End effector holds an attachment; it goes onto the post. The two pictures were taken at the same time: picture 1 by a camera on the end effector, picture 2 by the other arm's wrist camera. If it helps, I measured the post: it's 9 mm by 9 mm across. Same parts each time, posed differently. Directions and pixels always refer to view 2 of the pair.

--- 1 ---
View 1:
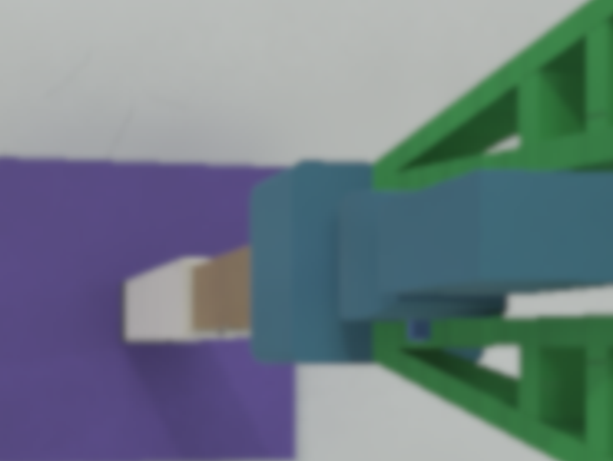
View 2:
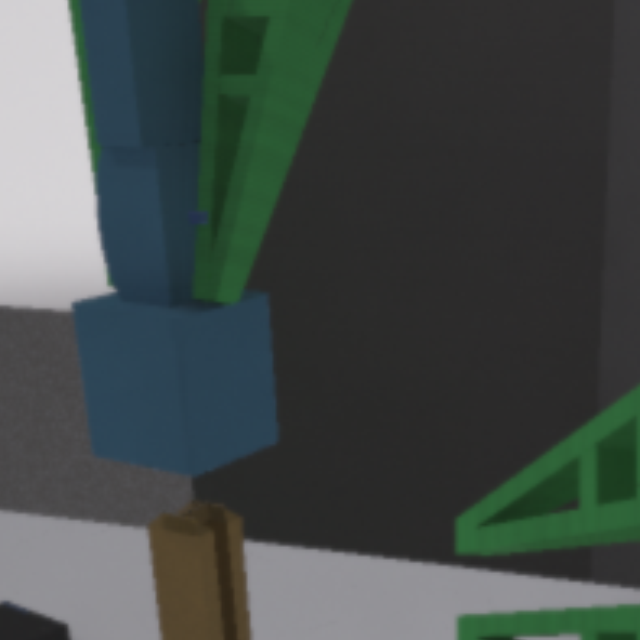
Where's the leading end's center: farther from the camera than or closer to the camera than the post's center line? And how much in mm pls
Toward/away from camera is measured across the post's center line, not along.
0 mm
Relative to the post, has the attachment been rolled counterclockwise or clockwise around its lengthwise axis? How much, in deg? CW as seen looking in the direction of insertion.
0.0°
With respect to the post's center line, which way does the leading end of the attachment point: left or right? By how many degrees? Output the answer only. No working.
0.0°
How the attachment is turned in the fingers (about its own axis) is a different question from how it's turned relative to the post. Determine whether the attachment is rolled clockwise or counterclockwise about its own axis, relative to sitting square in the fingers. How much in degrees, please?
0.0°
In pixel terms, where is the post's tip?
(193, 509)
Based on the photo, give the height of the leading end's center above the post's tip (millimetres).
9 mm

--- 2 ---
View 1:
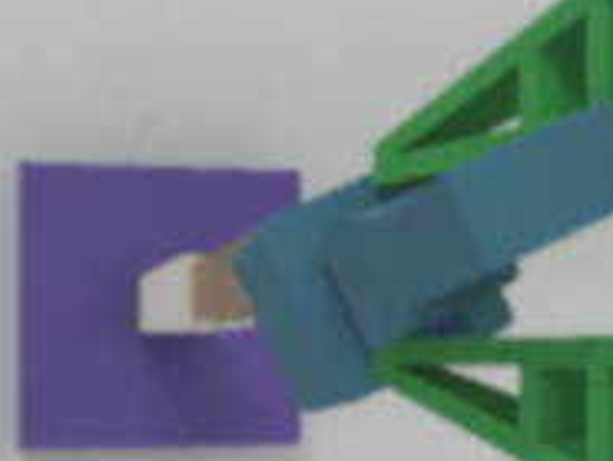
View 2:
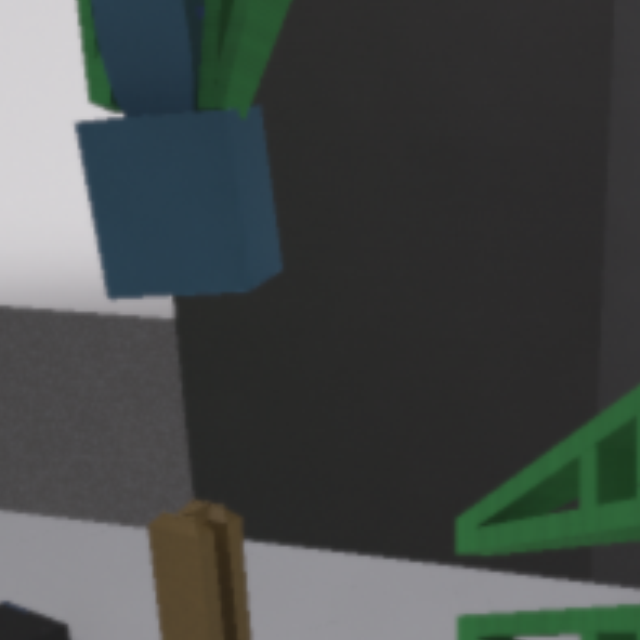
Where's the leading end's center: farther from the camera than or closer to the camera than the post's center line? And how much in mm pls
Closer, 3 mm
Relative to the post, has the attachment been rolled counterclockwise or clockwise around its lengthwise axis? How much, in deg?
Counterclockwise, 24.9°
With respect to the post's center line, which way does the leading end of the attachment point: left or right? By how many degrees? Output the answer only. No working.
Right, 3.7°
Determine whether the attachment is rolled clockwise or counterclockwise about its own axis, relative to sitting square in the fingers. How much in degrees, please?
Counterclockwise, 24.9°
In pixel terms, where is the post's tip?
(193, 509)
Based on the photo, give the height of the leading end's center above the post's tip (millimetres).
30 mm

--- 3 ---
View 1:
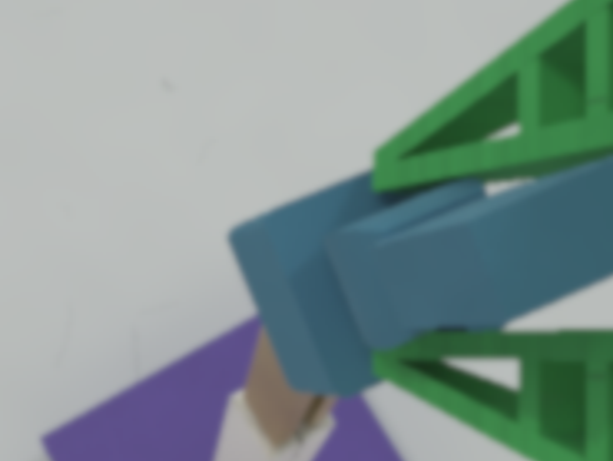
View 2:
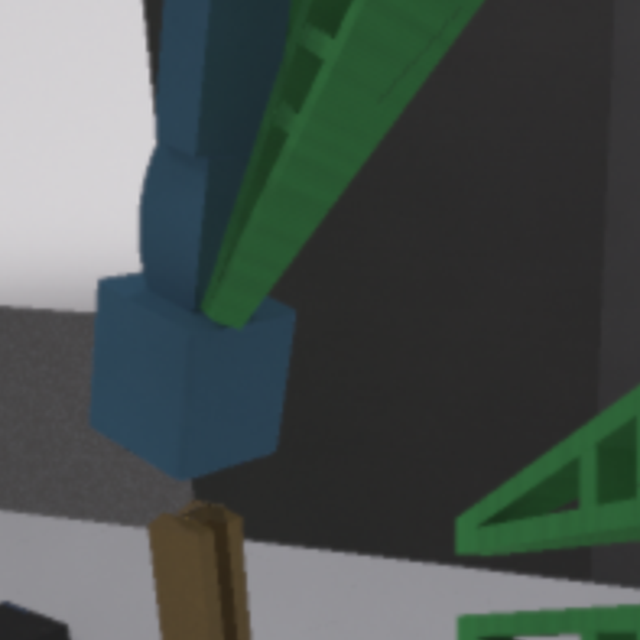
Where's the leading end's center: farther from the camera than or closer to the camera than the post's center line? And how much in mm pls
0 mm
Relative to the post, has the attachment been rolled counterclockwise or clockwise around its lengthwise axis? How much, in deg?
Clockwise, 6.5°
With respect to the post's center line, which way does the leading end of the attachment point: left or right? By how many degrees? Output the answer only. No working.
Left, 10.4°
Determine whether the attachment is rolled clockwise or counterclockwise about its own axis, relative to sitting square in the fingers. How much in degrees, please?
Counterclockwise, 23.1°
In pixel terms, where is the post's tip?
(193, 509)
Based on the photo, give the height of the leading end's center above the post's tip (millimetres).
10 mm

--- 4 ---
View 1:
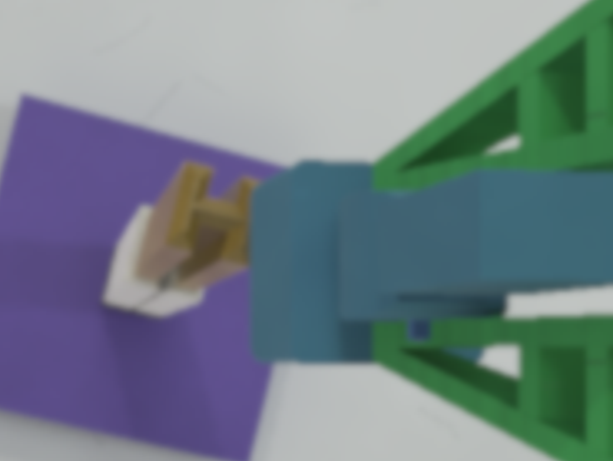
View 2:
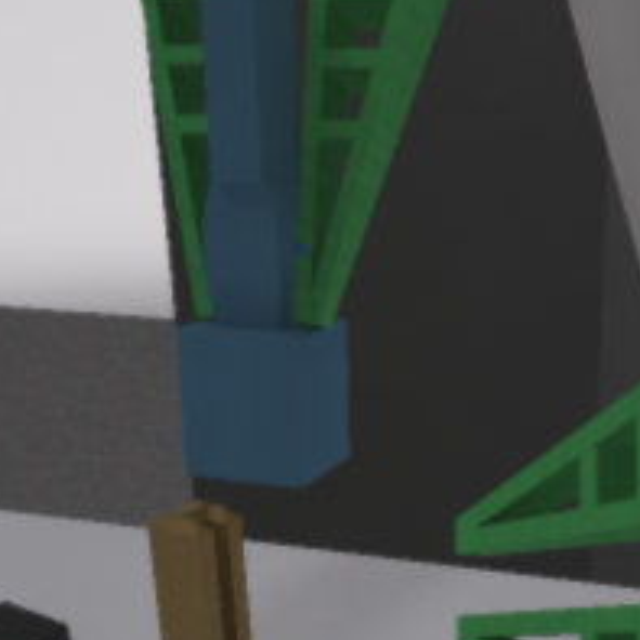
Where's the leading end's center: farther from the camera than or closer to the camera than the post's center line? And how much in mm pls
Farther, 8 mm
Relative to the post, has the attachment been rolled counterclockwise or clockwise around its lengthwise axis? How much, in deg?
Counterclockwise, 13.9°
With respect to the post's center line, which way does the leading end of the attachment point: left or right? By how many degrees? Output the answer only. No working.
Left, 1.7°
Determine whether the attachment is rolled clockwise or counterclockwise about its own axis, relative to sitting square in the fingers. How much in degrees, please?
0.0°
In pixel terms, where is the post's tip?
(193, 509)
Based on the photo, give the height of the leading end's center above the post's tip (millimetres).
3 mm

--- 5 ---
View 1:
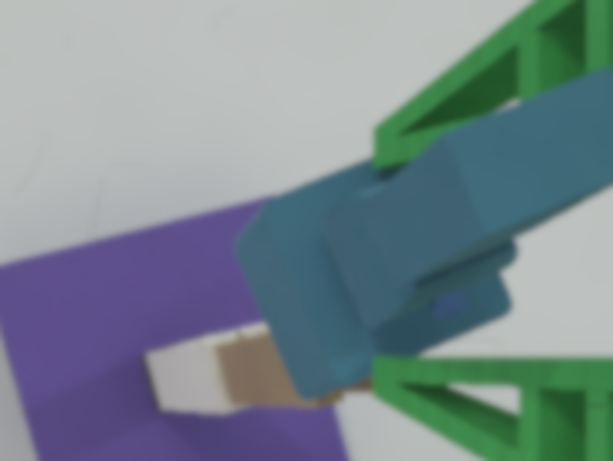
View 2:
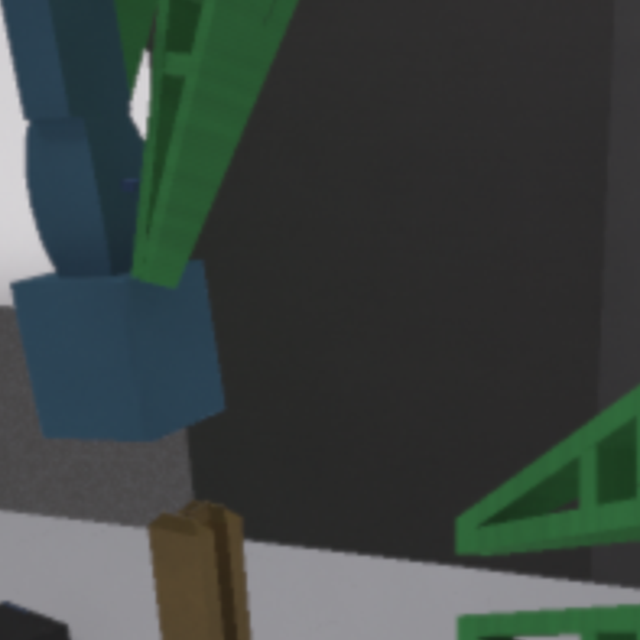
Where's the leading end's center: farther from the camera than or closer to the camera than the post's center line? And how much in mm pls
Farther, 4 mm
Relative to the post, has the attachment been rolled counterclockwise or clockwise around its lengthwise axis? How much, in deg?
Counterclockwise, 7.4°
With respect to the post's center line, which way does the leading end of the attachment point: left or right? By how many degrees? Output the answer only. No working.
Right, 3.5°
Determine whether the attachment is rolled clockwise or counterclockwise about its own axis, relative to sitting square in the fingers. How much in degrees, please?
Counterclockwise, 23.1°
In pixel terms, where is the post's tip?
(193, 509)
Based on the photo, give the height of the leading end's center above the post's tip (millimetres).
11 mm
